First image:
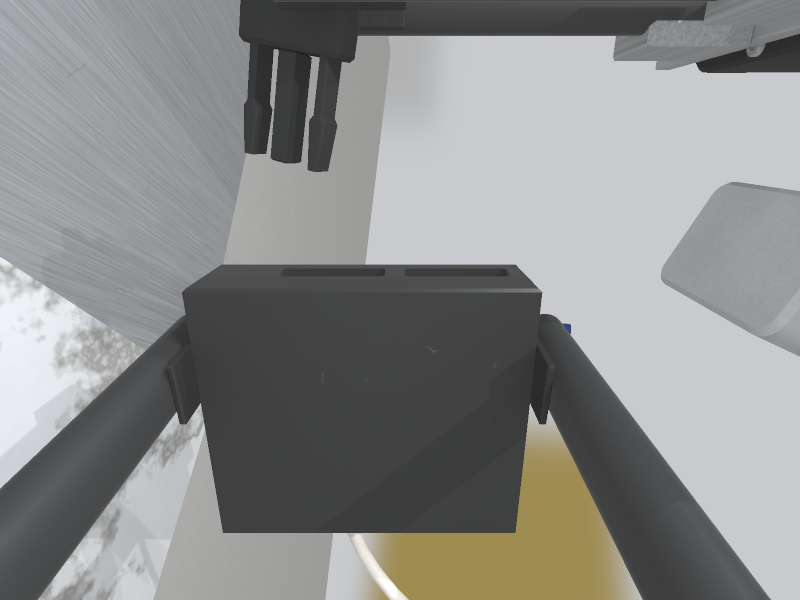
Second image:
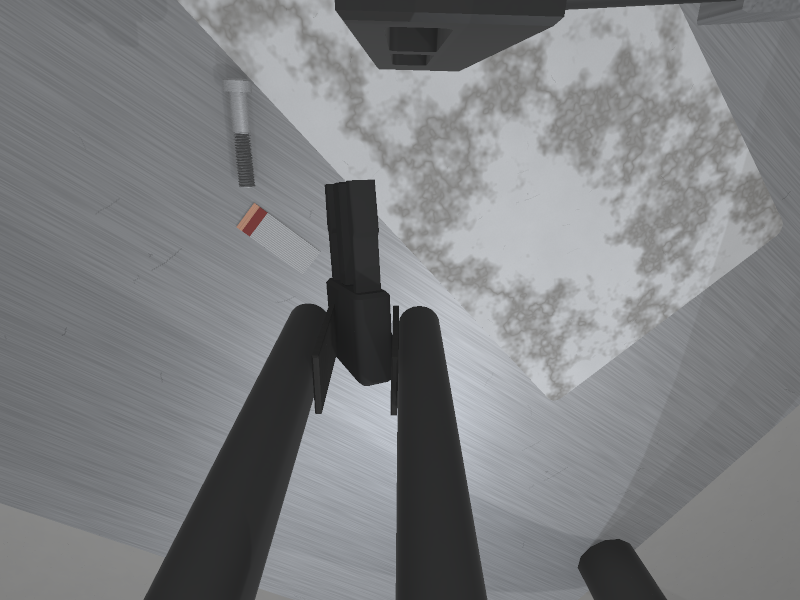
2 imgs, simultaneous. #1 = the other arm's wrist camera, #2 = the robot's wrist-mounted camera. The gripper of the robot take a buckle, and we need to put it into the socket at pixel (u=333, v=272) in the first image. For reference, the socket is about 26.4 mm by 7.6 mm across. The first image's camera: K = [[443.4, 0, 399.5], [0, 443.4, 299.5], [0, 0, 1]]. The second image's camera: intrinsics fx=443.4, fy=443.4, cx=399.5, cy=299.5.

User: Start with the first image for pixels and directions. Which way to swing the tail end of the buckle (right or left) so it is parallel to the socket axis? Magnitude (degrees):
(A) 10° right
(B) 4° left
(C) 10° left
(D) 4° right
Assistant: C

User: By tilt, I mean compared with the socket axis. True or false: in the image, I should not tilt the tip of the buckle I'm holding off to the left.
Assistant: True

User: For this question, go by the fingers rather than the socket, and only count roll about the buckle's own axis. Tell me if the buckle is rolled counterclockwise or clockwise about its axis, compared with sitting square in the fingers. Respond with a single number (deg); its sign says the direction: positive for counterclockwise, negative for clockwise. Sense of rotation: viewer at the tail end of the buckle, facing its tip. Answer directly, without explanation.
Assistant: -23

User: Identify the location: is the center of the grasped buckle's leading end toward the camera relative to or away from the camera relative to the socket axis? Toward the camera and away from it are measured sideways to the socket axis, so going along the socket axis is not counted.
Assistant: away

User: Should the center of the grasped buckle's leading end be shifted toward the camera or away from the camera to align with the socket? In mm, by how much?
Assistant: toward, 17 mm

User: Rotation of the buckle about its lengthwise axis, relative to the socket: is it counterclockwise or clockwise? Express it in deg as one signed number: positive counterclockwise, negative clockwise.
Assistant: -23

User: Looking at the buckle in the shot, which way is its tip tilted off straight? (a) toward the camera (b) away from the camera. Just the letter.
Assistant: b

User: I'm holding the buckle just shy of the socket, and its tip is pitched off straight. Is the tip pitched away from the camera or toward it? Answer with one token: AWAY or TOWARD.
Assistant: AWAY
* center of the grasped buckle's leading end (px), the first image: [285, 161]
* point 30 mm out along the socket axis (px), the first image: [326, 147]
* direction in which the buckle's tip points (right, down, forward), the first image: [-0.19, 0.90, 0.39]
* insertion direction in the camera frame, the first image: [0.00, 0.94, 0.33]
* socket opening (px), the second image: [410, 60]
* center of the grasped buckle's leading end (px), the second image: [347, 182]
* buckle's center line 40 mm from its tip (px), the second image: [358, 334]
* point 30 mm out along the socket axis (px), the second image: [405, 210]
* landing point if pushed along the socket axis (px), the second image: [345, 63]
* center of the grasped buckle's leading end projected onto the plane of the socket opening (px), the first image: [293, 258]

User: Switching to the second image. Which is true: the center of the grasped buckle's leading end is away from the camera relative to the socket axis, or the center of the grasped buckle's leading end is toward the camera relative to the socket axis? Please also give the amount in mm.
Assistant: away, 14 mm

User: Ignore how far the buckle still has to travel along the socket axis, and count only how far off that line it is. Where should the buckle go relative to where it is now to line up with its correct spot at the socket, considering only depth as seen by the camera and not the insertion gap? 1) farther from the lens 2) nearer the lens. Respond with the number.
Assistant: 2

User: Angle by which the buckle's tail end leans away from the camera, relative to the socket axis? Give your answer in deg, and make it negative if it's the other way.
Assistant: -11

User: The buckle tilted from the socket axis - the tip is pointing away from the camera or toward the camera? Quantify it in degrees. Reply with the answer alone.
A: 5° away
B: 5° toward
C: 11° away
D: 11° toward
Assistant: C

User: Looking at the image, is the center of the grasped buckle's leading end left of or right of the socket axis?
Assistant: left

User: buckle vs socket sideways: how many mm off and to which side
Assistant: 14 mm, left
